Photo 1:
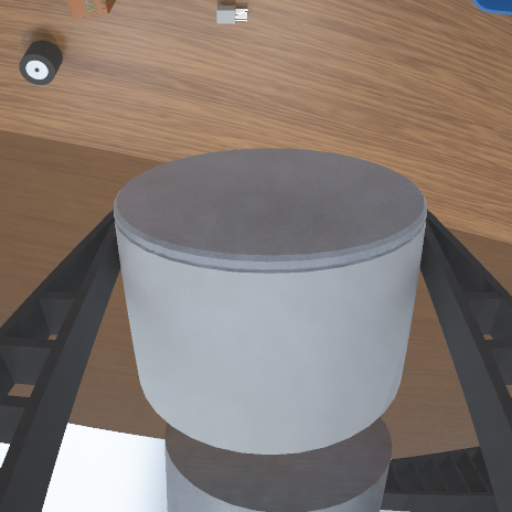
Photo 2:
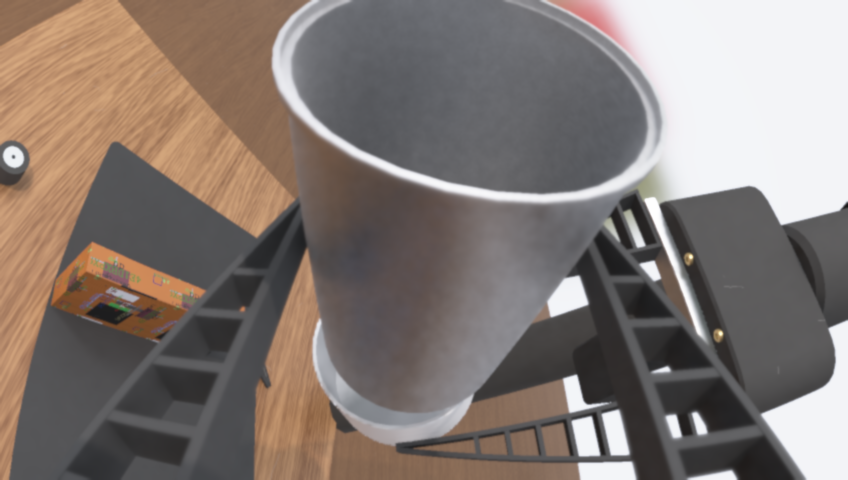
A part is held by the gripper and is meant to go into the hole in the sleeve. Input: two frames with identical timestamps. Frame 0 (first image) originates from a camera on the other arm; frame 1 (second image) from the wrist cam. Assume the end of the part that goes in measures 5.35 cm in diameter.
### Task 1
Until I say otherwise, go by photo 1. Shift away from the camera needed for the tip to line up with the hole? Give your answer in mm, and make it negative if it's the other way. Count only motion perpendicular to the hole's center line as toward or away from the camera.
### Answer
+5.8
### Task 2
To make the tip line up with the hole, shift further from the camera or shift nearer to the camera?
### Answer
further
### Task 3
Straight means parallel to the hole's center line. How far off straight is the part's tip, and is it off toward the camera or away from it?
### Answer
8.8°, away from the camera
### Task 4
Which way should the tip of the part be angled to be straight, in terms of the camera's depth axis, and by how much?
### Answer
Toward the camera, 8.8°
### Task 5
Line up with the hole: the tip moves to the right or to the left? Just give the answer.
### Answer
left
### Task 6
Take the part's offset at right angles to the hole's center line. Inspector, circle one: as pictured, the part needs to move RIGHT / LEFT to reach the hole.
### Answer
Left
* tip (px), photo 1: [279, 432]
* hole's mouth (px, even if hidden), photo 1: [270, 357]
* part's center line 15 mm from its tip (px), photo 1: [275, 478]
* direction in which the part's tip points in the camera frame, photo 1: [0.05, -0.96, -0.29]
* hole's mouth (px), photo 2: [397, 343]
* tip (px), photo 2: [413, 327]
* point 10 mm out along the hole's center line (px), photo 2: [395, 332]
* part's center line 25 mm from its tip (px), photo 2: [424, 283]
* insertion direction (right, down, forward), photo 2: [0.02, 0.54, 0.84]
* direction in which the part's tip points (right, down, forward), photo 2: [-0.13, 0.60, 0.79]
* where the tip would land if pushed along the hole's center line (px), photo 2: [415, 347]
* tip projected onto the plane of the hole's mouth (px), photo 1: [280, 374]
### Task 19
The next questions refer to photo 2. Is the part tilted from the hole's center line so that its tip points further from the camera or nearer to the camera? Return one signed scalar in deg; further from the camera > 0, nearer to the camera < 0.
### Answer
-2.9
